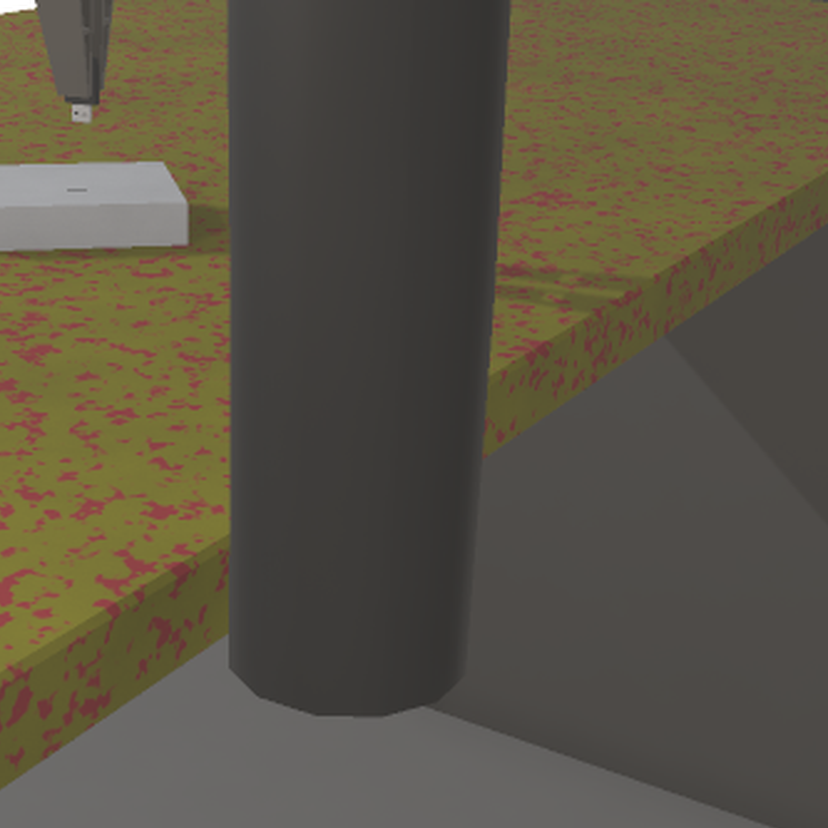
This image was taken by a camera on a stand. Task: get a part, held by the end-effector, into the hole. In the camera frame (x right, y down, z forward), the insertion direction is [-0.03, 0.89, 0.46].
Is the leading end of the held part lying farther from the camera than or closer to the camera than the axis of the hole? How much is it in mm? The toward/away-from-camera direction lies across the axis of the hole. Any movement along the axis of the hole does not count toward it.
Can't tell exactly from this view: somewhere between 7 mm closer and 10 mm farther. I'd look again from closer, or from another side.
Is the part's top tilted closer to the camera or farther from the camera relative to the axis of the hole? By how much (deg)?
Can't tell exactly from this view: probably between 13° closer and 16° farther. A closer look or another angle would help.
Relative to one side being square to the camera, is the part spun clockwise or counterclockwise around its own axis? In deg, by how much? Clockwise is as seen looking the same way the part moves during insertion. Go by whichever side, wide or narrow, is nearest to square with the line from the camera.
Can't tell exactly from this view: probably between 41° clockwise and 15° counterclockwise. A closer look or another angle would help.
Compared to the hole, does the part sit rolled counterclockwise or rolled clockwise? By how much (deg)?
Can't tell exactly from this view: somewhere between 57° clockwise and 1° clockwise. A closer look or another angle would help.
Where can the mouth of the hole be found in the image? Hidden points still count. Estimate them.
(77,190)
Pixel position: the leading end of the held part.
(81,122)
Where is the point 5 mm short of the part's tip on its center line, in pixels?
(81,109)
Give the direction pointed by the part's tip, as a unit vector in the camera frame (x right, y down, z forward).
[-0.07, 0.94, 0.34]
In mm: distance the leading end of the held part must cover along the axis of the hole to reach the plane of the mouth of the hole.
28 mm
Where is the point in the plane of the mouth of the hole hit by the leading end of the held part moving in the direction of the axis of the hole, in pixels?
(83,190)
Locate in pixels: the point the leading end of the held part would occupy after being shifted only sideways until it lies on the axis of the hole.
(74,122)
